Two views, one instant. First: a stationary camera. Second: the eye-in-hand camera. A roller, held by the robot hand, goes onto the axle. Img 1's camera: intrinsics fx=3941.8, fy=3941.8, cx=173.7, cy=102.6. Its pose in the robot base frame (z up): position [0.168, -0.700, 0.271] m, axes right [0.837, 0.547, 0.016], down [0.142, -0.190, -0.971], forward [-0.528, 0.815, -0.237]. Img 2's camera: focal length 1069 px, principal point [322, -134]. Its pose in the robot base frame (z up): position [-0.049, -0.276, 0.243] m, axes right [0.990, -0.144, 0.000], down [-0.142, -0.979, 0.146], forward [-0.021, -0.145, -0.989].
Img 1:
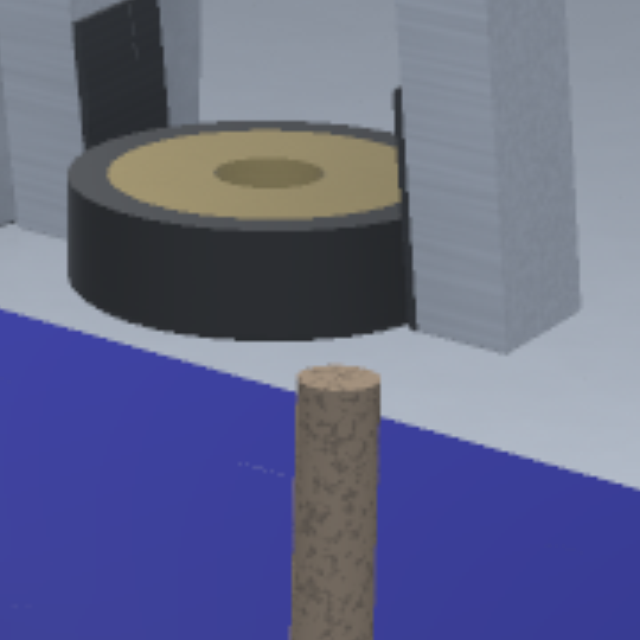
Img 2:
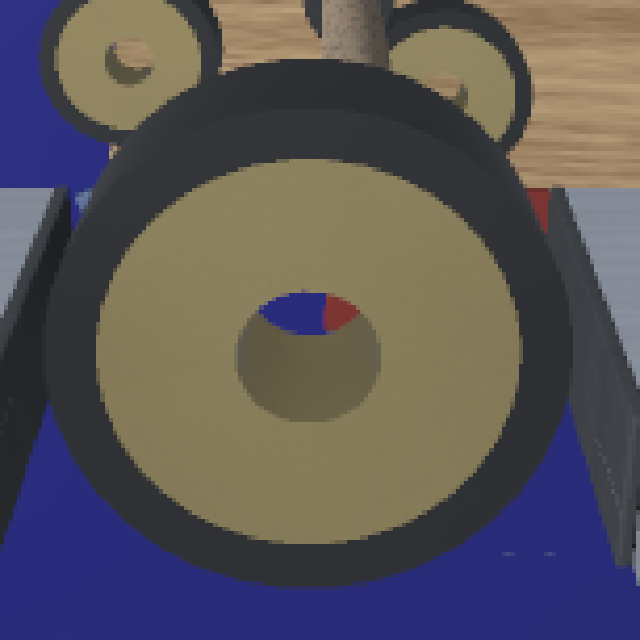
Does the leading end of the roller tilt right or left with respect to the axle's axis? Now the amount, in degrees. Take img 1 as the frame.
Right, 0.7 degrees

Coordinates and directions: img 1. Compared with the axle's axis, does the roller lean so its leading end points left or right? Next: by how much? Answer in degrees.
Right, 0.7 degrees

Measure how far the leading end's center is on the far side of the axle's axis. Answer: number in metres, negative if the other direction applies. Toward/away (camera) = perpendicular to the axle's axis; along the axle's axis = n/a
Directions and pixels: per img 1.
-0.0009

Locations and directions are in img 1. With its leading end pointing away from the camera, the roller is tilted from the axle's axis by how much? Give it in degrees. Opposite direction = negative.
1.2

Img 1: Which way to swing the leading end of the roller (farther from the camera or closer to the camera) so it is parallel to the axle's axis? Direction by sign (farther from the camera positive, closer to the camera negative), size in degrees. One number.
-1.2
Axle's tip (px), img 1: [338, 377]
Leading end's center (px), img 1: [268, 280]
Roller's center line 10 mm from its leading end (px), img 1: [269, 196]
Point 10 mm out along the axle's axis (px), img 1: [340, 294]
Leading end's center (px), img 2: [309, 276]
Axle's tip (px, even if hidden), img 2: [365, 169]
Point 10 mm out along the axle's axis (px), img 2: [369, 212]
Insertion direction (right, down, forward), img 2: [0.00, -0.15, 0.99]
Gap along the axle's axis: 0.0116 m
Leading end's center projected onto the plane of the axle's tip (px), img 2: [310, 220]
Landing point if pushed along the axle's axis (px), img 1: [266, 378]

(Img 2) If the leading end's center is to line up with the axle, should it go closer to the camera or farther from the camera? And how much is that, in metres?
Closer, 0.0057 m

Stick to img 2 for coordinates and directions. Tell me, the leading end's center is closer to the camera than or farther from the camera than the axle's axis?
Farther
